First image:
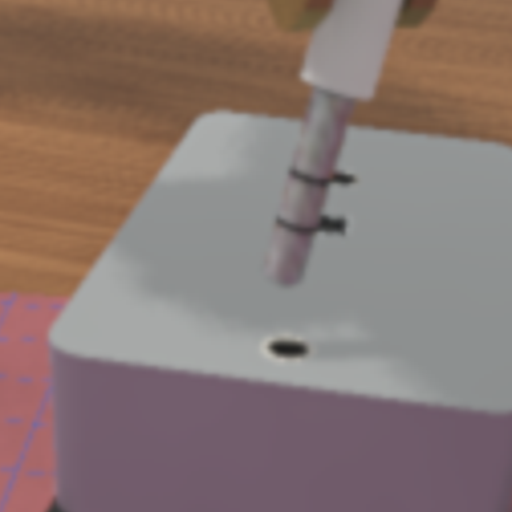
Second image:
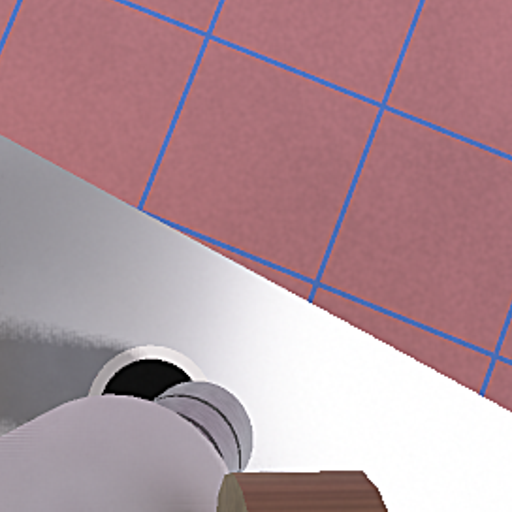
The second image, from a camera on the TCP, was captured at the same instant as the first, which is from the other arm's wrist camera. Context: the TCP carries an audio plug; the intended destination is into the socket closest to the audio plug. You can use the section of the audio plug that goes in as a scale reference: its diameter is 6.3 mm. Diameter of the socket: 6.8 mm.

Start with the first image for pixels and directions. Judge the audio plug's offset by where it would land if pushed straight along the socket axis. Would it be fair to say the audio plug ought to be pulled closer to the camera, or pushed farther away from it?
pushed

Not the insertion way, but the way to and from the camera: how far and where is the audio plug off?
0.7 mm too close to the camera

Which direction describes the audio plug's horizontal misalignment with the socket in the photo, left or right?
Left

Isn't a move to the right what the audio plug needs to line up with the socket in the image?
Yes

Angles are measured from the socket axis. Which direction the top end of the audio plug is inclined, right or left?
It is inclined to the right.

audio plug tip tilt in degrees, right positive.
-11

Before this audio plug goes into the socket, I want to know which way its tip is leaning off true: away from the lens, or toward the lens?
Toward the lens

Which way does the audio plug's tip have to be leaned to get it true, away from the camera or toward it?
Away
